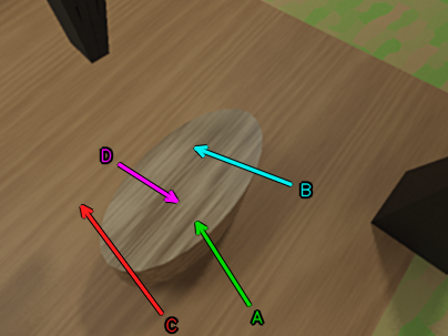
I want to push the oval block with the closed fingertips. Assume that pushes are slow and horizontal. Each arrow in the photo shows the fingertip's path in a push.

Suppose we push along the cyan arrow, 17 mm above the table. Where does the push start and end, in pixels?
From (290, 184) to (196, 148)

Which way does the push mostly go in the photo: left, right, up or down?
left

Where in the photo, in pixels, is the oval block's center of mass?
(186, 196)

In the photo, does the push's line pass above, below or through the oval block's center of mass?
Above it

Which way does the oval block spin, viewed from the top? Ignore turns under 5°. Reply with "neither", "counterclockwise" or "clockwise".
counterclockwise
